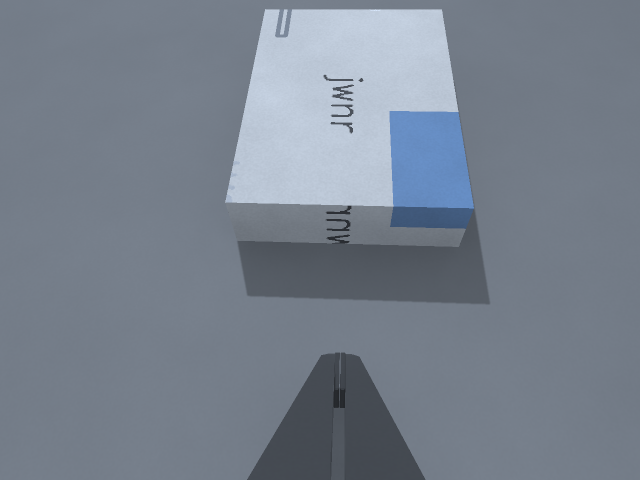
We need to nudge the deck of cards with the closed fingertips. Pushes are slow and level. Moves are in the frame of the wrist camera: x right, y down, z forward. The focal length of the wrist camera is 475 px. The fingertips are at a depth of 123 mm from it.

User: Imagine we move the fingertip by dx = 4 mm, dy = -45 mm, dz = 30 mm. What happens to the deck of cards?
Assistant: It slides along with almost no turn.
